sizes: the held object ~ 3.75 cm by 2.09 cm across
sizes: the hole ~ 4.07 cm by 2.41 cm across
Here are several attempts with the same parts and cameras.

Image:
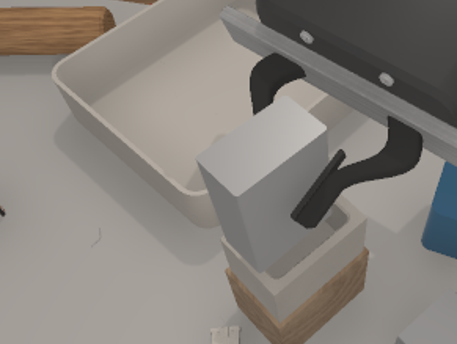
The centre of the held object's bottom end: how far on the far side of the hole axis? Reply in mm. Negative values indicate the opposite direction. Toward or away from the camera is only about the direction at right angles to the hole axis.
-5

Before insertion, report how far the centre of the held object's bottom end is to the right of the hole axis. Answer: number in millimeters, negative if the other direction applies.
-6

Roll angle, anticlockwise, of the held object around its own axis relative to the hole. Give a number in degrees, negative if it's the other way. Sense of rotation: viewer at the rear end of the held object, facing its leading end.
1

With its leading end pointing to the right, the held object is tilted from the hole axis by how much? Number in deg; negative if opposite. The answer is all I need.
2
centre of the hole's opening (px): (294, 228)
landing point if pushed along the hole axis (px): (281, 239)
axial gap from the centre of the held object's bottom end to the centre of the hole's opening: 12 mm

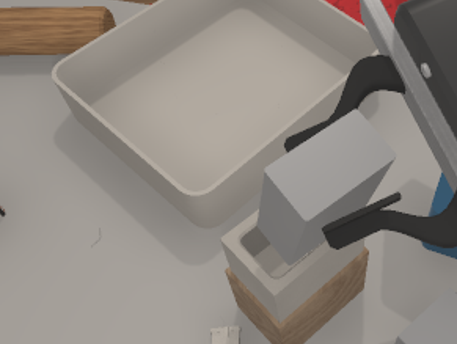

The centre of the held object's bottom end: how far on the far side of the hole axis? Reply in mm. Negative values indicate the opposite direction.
-3

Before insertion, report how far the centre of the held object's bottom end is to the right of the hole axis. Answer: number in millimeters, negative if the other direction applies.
7

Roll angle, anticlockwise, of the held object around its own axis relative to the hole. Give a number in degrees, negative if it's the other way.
-3

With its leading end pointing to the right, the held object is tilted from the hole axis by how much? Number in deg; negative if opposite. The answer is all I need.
-8
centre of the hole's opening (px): (294, 228)
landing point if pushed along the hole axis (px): (311, 233)
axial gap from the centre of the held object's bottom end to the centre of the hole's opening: 13 mm

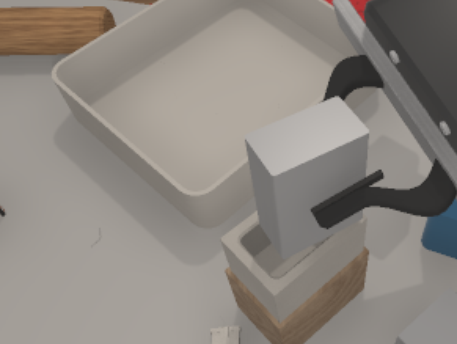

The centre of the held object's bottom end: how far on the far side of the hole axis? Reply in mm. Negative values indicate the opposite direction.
1

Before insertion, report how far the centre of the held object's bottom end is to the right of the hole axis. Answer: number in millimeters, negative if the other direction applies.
7

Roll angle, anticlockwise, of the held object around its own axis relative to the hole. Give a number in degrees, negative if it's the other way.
-11
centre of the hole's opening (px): (294, 228)
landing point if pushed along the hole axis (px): (311, 224)
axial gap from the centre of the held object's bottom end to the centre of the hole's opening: 3 mm

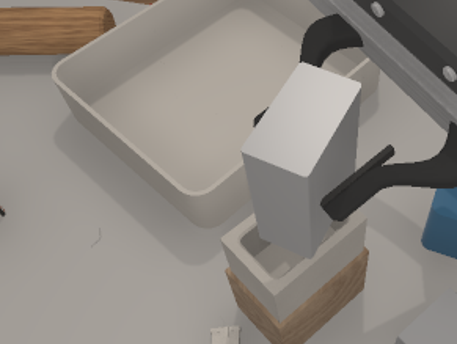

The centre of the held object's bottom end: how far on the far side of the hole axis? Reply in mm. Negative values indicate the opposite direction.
-7

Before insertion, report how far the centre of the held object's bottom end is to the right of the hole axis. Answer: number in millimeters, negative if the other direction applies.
6

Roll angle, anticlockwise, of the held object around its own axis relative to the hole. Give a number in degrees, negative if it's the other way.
22

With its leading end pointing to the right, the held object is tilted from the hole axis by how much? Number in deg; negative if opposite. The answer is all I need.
0
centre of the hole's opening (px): (294, 228)
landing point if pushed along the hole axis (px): (310, 242)
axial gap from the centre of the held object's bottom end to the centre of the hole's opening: 29 mm

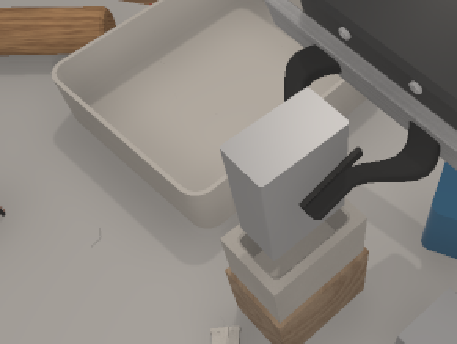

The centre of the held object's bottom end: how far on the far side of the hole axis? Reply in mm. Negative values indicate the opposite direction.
0

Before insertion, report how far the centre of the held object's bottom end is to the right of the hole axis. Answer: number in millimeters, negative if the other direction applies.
0

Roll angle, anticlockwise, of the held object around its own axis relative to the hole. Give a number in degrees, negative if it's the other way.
0

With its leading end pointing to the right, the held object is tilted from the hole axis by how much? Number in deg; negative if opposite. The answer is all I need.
0
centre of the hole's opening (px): (294, 228)
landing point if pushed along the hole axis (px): (294, 228)
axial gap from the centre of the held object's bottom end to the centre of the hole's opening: 11 mm

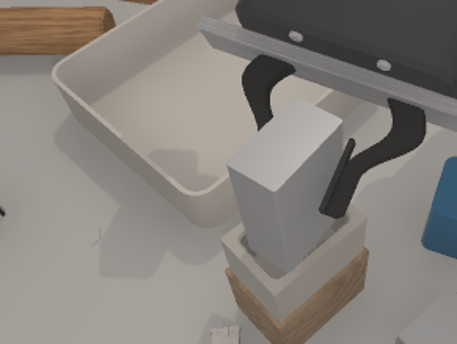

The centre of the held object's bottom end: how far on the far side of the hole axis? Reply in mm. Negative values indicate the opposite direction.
-2

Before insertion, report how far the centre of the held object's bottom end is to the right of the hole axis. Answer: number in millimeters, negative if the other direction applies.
1

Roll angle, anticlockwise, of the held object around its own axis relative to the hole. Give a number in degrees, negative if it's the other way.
11

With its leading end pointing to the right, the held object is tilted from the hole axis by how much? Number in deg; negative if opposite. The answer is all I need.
2
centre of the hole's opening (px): (294, 228)
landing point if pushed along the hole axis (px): (298, 231)
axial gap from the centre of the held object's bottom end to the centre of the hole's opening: 4 mm
